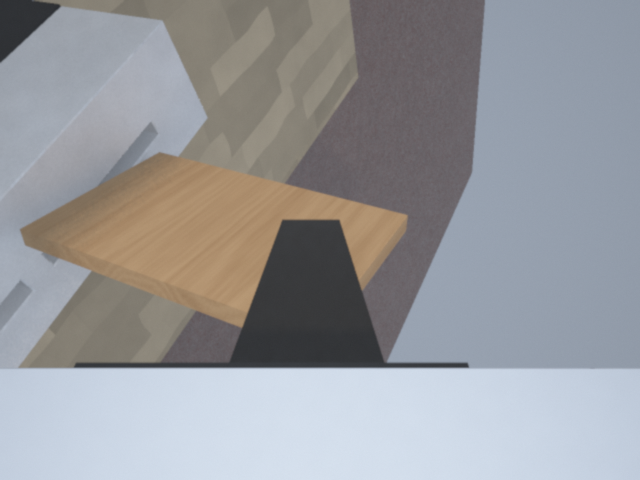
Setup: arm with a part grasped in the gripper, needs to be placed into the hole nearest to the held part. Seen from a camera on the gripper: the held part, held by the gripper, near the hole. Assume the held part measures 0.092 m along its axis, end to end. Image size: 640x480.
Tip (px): [99, 193]
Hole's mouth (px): [106, 189]
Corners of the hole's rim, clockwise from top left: [152, 121], [159, 134], [54, 264], [43, 253]
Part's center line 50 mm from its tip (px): [231, 233]
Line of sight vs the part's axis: 46°
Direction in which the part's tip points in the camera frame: [-0.89, -0.26, 0.38]
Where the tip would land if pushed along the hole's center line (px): [89, 190]
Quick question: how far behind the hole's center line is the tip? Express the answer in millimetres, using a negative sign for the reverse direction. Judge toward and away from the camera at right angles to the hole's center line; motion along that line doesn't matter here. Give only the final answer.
-6.7
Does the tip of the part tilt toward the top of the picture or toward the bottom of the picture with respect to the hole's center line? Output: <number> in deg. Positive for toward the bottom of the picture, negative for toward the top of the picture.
0
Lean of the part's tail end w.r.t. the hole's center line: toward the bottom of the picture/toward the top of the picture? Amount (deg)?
0°
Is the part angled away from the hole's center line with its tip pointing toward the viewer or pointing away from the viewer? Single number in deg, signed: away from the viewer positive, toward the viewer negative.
0
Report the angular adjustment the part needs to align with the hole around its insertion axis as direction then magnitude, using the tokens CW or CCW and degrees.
CCW 24
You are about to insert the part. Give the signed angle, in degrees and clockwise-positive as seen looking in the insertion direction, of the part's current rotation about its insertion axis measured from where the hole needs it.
+24°
